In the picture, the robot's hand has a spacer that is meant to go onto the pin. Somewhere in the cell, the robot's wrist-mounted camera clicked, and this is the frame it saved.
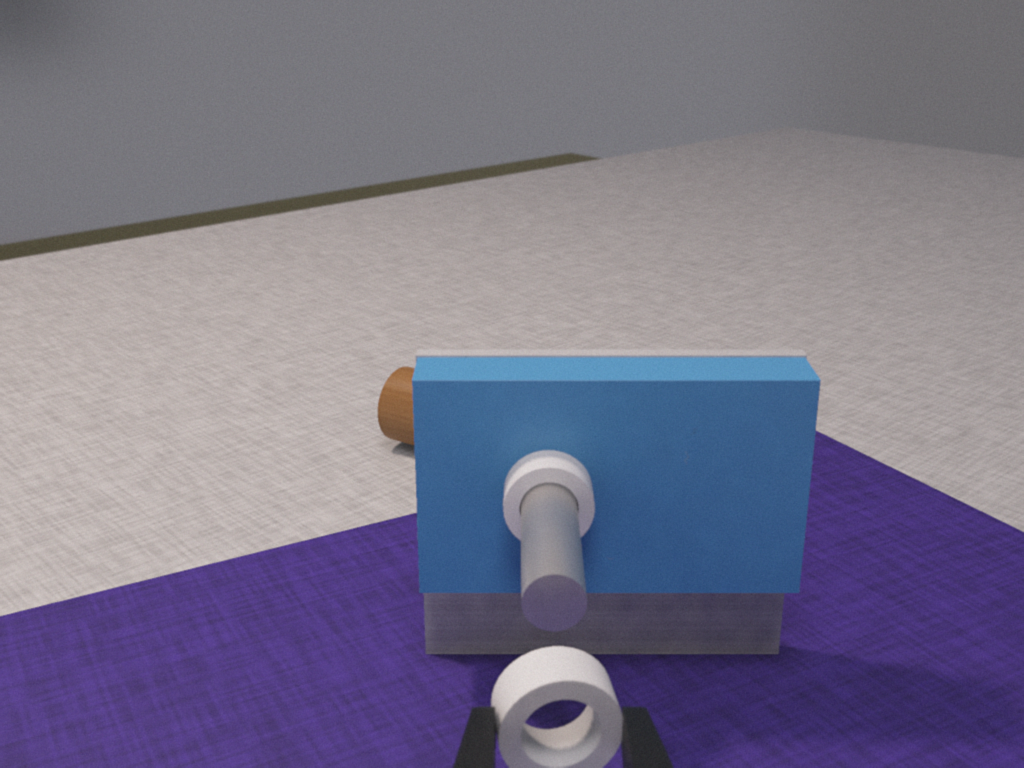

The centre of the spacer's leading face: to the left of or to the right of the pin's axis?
left
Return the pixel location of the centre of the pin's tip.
(554, 603)
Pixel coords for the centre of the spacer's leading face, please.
(551, 696)
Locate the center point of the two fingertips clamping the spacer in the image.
(558, 723)
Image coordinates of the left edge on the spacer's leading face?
(491, 704)
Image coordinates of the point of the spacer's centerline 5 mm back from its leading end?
(556, 716)
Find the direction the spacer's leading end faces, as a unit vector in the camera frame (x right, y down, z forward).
[-0.14, -0.37, 0.92]
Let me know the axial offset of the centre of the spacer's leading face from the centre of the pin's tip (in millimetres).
28 mm
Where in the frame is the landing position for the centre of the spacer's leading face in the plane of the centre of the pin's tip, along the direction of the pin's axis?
(547, 603)
